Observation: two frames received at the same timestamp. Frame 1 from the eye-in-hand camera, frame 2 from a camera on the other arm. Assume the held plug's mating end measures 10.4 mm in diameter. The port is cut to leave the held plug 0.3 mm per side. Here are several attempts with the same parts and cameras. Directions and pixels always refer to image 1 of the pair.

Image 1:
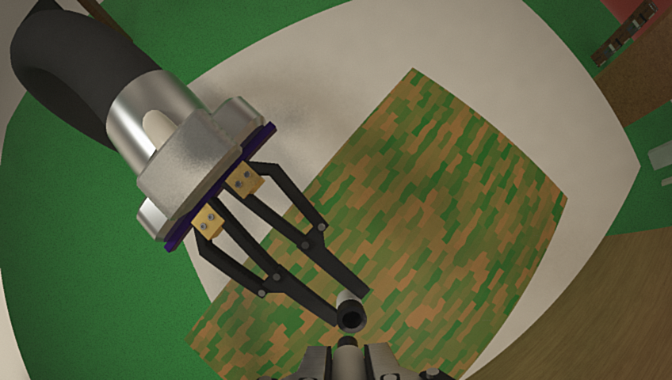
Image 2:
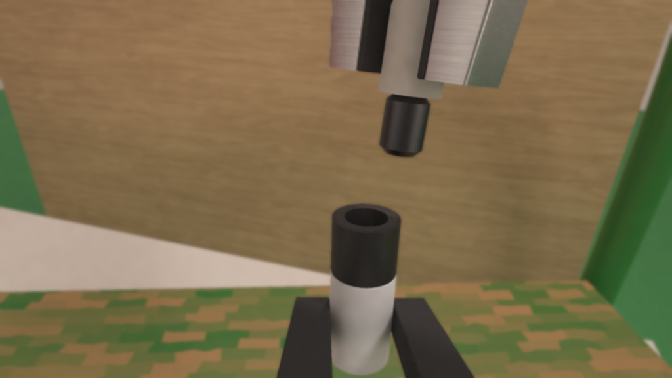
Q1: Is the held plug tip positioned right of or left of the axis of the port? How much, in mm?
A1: Left, 4 mm
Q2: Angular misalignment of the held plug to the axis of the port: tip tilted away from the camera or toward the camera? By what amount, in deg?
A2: Toward, 6 deg
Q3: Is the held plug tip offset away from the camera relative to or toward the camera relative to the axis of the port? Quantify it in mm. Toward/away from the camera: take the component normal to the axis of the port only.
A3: Away, 7 mm
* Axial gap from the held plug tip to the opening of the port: 16 mm

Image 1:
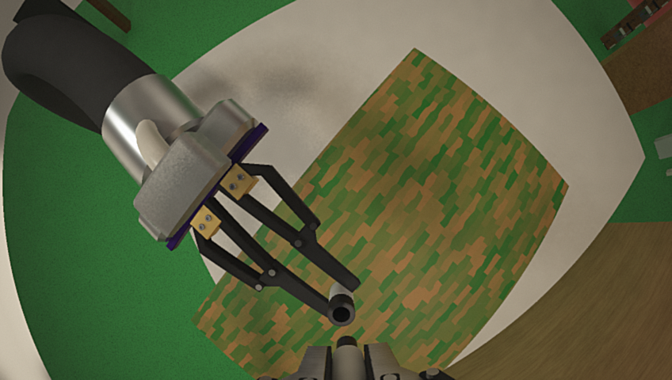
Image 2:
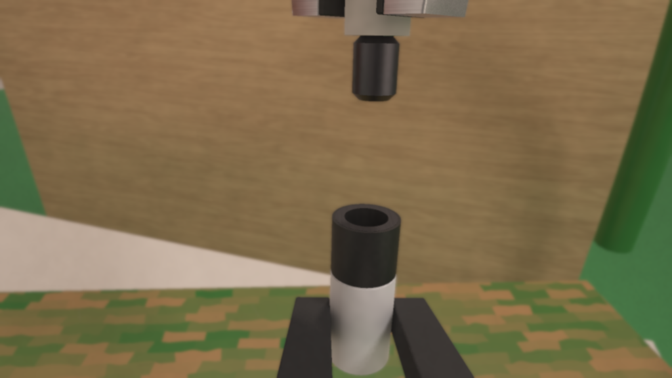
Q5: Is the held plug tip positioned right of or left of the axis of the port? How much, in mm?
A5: Right, 3 mm
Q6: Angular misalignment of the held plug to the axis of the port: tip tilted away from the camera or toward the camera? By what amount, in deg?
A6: 0 deg
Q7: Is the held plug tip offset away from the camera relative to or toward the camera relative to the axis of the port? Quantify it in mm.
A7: Away, 3 mm
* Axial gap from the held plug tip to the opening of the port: 28 mm

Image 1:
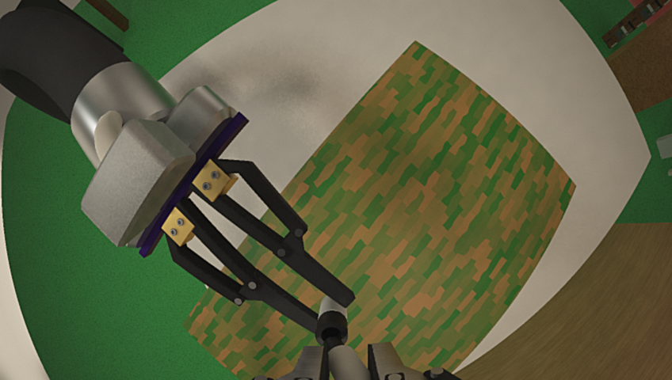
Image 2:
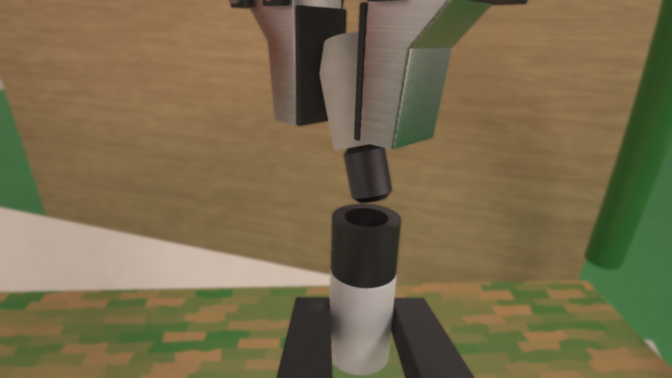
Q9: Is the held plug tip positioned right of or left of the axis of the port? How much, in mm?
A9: 0 mm
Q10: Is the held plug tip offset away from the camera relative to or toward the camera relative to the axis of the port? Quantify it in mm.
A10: Away, 2 mm
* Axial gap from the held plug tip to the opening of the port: 4 mm

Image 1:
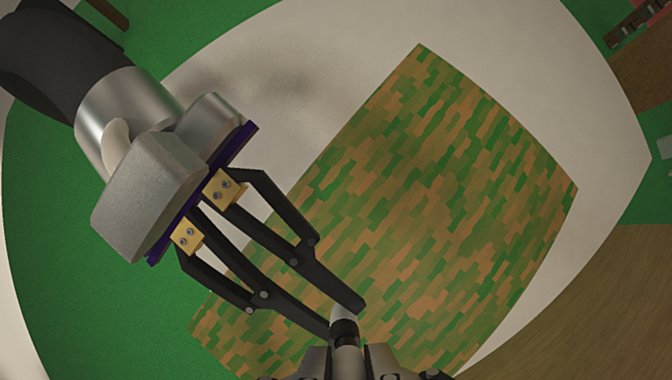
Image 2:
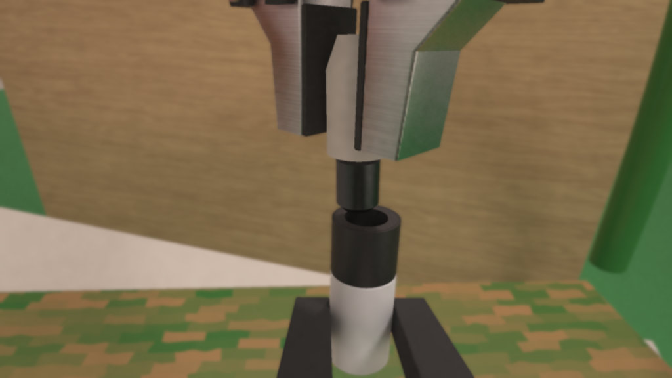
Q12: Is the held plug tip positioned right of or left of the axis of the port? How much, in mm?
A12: Right, 1 mm
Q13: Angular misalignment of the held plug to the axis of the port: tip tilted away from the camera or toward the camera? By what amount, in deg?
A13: Away, 2 deg
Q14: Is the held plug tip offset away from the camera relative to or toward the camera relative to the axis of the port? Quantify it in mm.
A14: Toward, 2 mm
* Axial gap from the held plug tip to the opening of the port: 3 mm

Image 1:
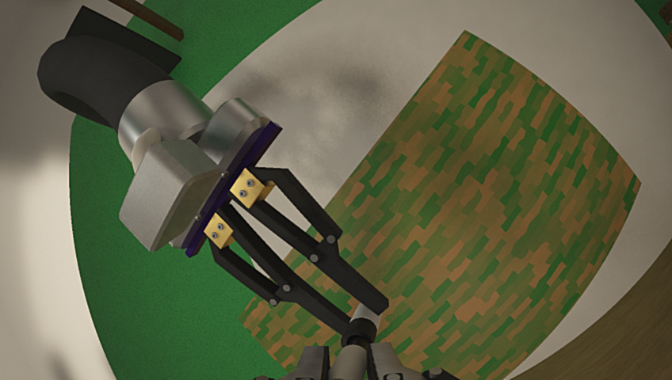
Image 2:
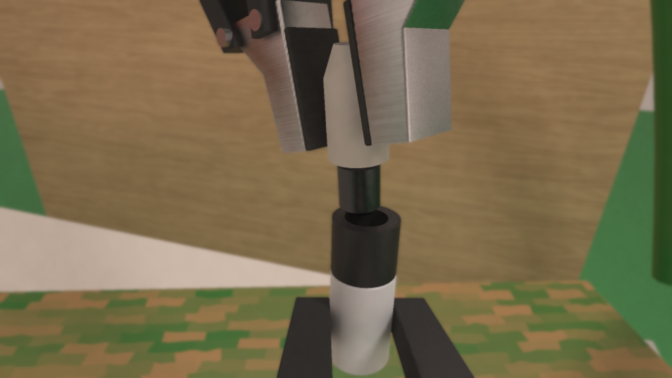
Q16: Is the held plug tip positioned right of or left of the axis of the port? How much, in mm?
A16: Right, 2 mm
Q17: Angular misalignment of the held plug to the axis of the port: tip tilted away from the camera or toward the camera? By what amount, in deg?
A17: Away, 5 deg
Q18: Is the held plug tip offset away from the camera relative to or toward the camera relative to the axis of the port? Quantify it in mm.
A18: Toward, 1 mm
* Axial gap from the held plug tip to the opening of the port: 2 mm
